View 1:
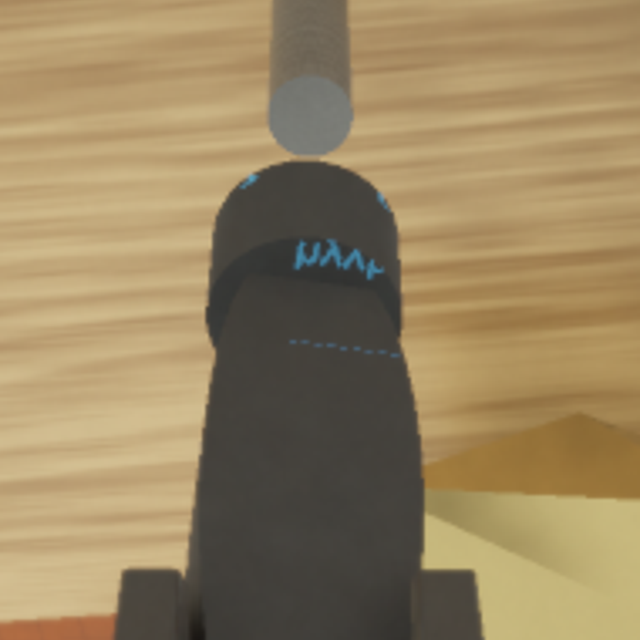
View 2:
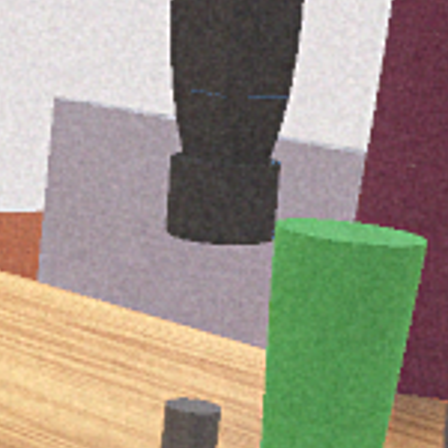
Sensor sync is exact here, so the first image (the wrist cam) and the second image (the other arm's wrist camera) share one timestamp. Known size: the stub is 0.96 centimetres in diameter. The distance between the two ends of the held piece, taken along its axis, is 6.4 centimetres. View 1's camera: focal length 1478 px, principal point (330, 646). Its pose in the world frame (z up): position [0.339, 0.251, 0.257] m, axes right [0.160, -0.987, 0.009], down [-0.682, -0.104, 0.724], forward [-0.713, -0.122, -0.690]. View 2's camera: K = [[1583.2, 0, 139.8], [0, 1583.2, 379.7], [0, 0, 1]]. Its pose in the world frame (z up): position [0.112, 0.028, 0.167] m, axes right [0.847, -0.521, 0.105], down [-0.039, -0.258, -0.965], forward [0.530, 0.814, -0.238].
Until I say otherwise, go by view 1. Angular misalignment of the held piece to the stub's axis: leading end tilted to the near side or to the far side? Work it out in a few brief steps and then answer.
If it were straight, the held piece would be seen about 31° from end-on
It's seen about 34° from end-on
Its tail end leans 34 - 31 = 3° to the far side, so its leading end points to the near side
So: Near side
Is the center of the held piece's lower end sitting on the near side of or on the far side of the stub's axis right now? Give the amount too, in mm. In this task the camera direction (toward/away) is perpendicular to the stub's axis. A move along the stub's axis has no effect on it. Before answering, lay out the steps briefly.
View 1: leading end at (305, 241), stub at (310, 117)
View 2: leading end at (220, 235), stub at (193, 405)
Let g be the gap along the axis, d the offset away from view 1's camera, and s the offset to the right in view 1
s ≈ -0.4 mm
In view 1 it looks 11.4 mm out along the axis: 0.45 g + 0.89 d = 11.4
In view 2 it looks 28.5 mm out along the axis: 0.97 g - 0.17 d - 0.18 s = 28.5
Solving: g = 29.0 mm, d = -1.8 mm
So: 1.8 mm to the near side
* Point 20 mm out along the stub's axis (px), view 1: (310, 210)
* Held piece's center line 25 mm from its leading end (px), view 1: (302, 411)
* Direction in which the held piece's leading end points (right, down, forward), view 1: [0.00, -0.76, 0.65]
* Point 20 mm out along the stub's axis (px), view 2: (207, 289)
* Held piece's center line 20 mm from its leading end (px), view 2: (228, 113)
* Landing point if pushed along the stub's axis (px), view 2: (199, 403)
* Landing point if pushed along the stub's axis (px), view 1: (306, 101)
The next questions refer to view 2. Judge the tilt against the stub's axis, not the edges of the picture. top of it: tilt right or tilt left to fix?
right
